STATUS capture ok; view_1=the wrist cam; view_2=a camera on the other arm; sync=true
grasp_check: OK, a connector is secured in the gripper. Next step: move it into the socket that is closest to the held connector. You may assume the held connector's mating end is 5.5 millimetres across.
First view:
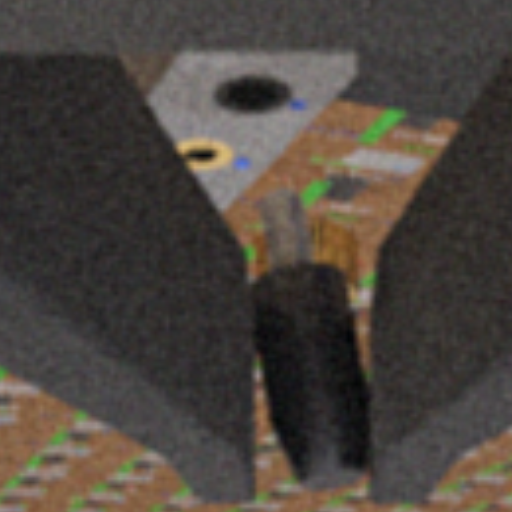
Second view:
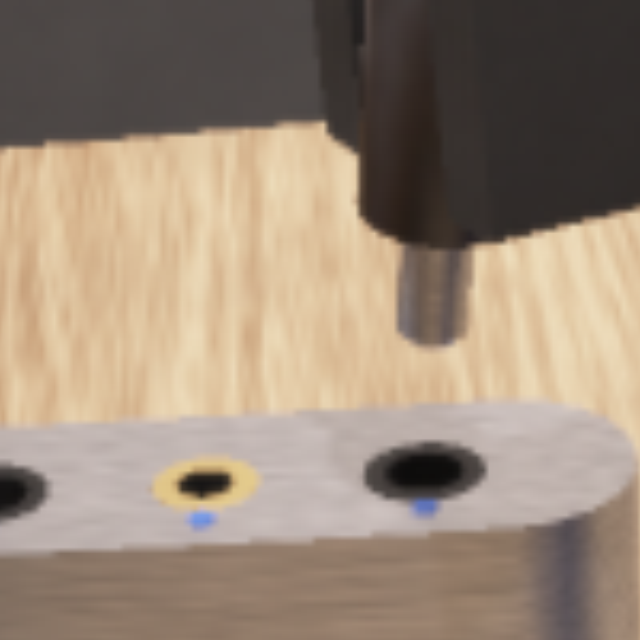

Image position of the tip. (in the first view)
[280, 197]
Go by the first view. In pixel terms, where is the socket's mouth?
[253, 95]
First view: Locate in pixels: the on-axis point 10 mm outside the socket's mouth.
[256, 175]
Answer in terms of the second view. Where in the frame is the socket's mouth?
[424, 472]
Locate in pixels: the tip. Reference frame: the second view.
[431, 335]
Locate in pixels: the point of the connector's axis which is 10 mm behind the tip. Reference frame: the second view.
[438, 219]
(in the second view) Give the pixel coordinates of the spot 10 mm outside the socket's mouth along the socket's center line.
[416, 356]
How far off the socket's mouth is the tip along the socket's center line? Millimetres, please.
12.9 mm
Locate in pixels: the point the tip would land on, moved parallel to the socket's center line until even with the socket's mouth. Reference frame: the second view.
[441, 487]
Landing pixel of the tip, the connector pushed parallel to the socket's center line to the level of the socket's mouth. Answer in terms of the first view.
[276, 94]
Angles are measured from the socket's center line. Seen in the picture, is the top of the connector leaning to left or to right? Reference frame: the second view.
right
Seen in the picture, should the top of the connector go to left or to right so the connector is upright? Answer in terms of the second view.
left
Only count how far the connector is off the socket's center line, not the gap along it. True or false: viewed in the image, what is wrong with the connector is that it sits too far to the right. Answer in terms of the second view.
True
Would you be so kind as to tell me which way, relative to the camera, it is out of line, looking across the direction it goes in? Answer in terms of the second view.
Toward the camera
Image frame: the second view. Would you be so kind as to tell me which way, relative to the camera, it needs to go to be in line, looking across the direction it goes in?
Away from the camera
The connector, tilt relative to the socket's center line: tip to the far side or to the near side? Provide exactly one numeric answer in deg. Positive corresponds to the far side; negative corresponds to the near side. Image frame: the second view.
5.9
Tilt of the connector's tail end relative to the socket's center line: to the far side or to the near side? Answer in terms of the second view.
Near side
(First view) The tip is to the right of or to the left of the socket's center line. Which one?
Right
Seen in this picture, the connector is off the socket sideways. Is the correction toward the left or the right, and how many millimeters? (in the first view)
Toward the left, 2.8 mm
